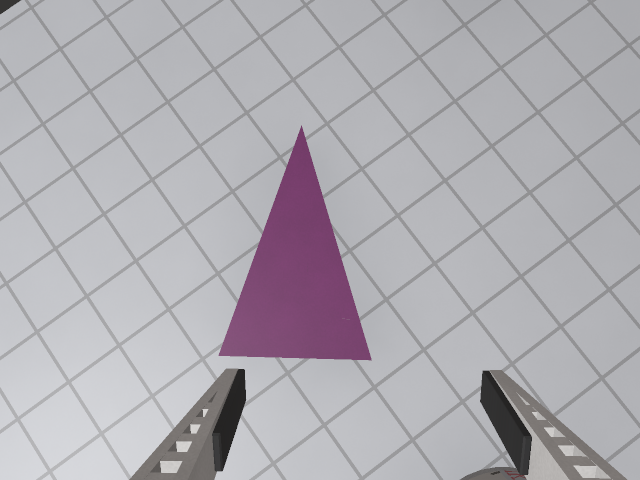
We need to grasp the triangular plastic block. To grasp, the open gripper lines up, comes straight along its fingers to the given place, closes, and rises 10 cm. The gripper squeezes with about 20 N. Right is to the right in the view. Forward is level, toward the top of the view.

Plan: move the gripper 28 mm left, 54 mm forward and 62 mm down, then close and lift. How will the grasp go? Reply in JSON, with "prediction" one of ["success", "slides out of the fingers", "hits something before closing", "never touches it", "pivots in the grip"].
{"prediction": "success"}

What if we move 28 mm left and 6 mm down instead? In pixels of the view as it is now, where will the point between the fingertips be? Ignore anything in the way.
(286, 381)

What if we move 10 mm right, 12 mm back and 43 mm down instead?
(378, 395)

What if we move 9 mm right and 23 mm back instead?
(387, 451)

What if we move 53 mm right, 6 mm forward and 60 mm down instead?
(463, 350)

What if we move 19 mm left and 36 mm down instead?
(313, 369)

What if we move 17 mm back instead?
(362, 432)

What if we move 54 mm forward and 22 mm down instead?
(357, 243)
